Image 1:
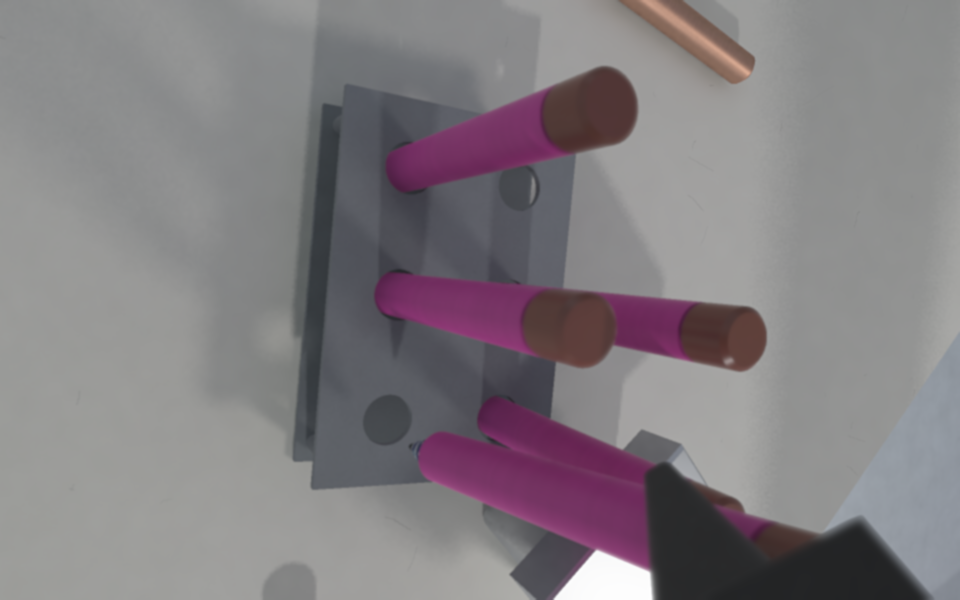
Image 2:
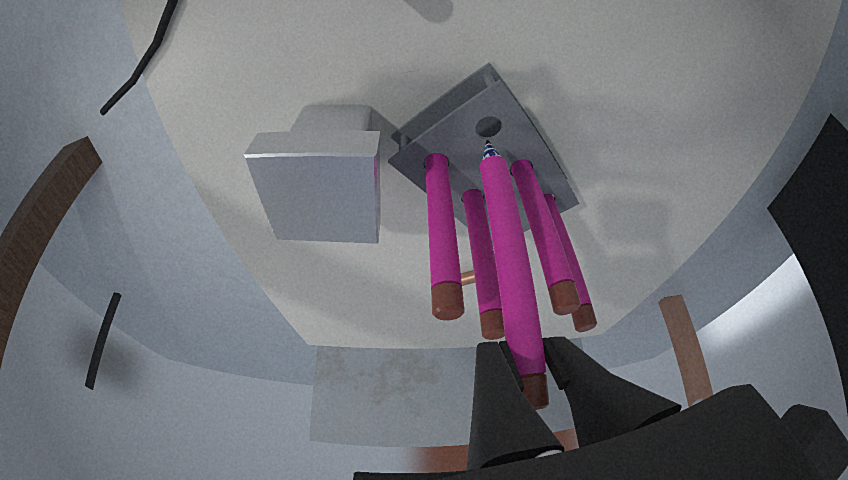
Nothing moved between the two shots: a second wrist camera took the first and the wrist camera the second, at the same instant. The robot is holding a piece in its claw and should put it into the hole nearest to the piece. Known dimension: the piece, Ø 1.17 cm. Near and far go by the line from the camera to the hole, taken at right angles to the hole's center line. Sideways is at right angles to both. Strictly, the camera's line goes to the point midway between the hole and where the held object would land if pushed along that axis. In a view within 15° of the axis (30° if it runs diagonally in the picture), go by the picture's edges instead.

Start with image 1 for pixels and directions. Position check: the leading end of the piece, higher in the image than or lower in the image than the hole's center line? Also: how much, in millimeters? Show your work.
Leading end at (410, 446), hole at (388, 420)
Gap along the axis ≈ 13.5 mm
Pushed straight in, it lands at (393, 432)
Its miss has a component of 13.3 px toward the bottom of the picture
Scale that way ≈ 3.63 px/mm
Offset = 13.3 / 3.63 = 3.7 mm
Final answer: lower, 3.7 mm
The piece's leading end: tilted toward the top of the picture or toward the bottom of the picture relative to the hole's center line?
down
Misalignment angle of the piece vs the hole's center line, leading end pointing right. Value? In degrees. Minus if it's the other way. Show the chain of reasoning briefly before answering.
Leading end at (410, 446)
50 mm back along its center line: (530, 487)
If it were straight, that would be at (507, 520)
The difference has a component of 25.5 px right
At about 4.78 px/mm, that's 25.5 / 4.78 = 5.3 mm
Its rear end leans asin(5.3 / 50) = 6° that way, so its leading end points left
Final answer: -6
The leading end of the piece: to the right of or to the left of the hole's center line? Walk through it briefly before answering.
Leading end at (410, 446), hole at (388, 420)
Gap along the axis ≈ 13.5 mm
Pushed straight in, it lands at (393, 432)
Its miss has a component of 4.9 px right
Scale that way ≈ 3.57 px/mm
Offset = 4.9 / 3.57 = 1.4 mm
Final answer: right
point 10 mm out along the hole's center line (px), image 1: (400, 429)
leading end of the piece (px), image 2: (487, 140)
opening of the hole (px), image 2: (489, 128)
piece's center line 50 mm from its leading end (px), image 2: (507, 236)
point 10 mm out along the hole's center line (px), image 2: (493, 139)
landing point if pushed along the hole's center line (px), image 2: (482, 125)
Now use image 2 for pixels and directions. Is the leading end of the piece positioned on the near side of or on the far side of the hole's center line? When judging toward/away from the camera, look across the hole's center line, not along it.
near side
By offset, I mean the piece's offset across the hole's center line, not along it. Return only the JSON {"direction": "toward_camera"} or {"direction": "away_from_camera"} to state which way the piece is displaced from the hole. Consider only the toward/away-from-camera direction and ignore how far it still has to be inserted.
{"direction": "toward_camera"}
